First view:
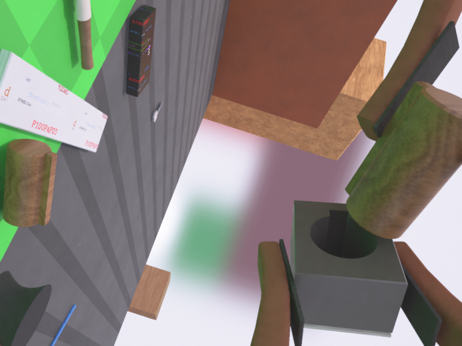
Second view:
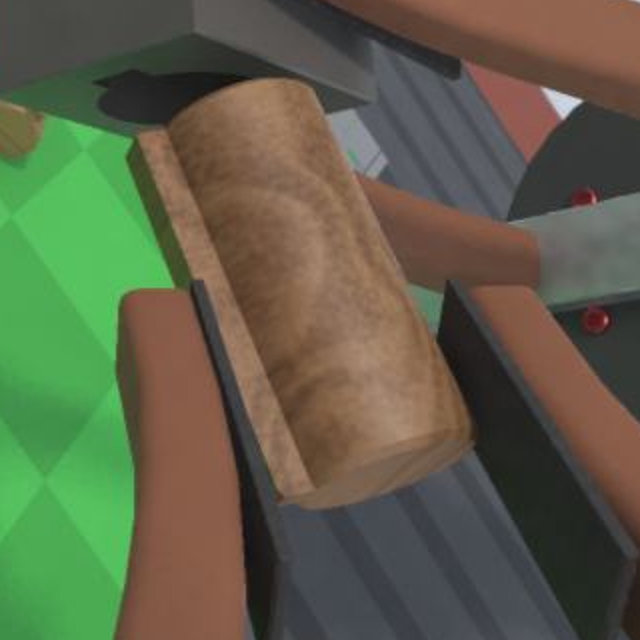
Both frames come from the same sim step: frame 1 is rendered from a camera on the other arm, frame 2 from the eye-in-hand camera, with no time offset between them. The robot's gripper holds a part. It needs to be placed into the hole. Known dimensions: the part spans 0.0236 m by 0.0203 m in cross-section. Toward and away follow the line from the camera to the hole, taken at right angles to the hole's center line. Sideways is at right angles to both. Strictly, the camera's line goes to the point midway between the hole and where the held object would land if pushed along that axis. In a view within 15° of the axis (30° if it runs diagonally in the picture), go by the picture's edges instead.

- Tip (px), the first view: (373, 217)
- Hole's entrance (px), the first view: (343, 235)
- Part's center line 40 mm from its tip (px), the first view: (450, 115)
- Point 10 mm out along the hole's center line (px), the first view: (347, 211)
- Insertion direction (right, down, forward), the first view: [0.02, 0.85, 0.52]
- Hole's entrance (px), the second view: (183, 100)
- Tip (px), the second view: (231, 122)
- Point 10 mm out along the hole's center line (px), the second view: (188, 177)
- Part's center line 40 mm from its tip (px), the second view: (374, 444)
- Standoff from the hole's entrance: 6 mm
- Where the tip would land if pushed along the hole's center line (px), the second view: (228, 77)
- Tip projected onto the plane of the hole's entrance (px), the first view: (369, 231)

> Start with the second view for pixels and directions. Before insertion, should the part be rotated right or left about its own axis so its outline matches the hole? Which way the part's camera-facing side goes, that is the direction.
Right

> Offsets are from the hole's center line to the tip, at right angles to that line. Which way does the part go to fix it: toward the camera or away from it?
Away from the camera, 8 mm.

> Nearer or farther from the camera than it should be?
nearer

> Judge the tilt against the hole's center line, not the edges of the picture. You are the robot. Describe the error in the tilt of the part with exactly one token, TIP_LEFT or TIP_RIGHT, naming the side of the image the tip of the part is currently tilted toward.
TIP_LEFT

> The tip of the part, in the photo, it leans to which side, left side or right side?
left

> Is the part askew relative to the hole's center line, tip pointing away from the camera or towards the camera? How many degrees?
Away, 10°

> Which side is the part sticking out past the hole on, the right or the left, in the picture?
right

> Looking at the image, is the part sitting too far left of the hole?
No
